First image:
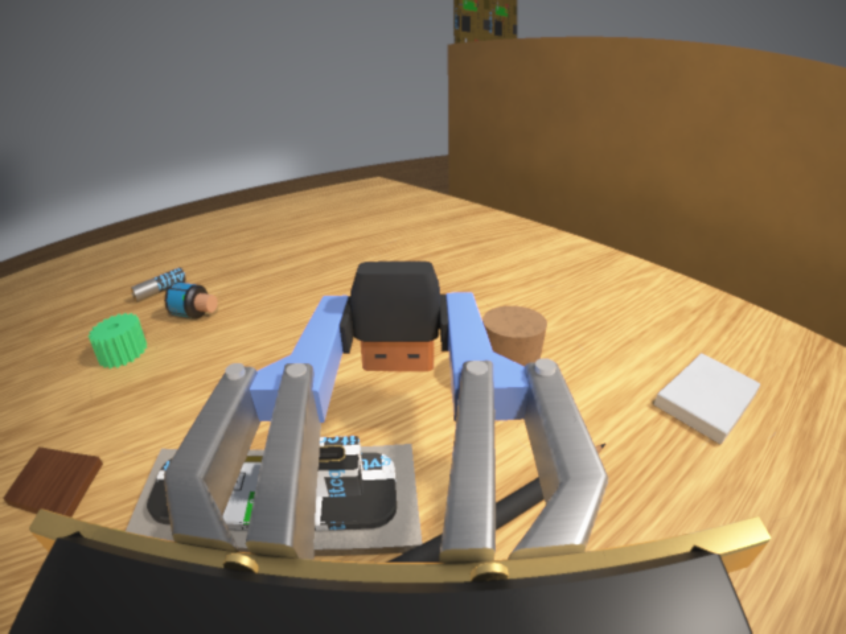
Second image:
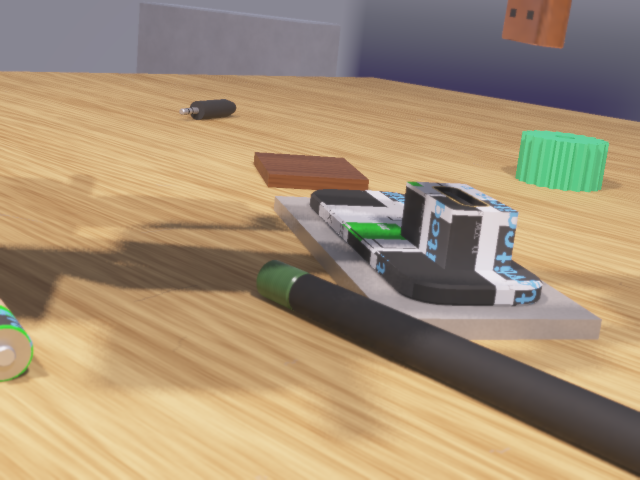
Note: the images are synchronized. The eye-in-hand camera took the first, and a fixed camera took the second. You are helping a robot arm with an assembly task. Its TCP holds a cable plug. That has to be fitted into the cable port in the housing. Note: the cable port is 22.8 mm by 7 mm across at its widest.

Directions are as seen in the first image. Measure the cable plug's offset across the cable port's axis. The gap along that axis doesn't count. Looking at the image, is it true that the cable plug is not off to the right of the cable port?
No
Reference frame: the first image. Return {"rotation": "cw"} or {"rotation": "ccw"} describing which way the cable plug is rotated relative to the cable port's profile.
{"rotation": "cw"}
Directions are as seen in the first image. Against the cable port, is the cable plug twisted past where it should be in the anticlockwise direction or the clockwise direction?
clockwise
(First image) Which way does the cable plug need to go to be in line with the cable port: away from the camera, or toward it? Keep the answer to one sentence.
It needs to go away from the camera.
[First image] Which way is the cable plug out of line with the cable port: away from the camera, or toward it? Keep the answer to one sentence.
It is out of line toward the camera.
